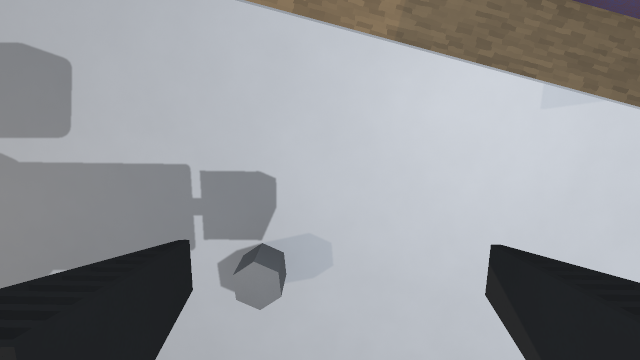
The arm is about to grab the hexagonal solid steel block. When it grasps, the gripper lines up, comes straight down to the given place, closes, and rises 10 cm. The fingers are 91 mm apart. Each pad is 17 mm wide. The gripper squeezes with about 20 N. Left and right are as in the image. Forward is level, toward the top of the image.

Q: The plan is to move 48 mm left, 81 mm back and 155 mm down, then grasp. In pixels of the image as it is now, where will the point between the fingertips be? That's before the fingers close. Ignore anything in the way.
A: (268, 274)

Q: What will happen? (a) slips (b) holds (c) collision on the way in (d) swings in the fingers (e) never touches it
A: b

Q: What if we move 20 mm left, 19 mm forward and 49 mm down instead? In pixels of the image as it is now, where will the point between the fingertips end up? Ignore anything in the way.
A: (287, 175)

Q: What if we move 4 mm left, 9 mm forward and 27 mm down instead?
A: (325, 214)

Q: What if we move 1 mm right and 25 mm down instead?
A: (338, 238)

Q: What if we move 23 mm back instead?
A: (337, 334)

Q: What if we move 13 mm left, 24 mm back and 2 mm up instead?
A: (297, 338)

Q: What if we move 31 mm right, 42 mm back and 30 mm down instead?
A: (411, 329)

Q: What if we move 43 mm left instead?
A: (200, 266)
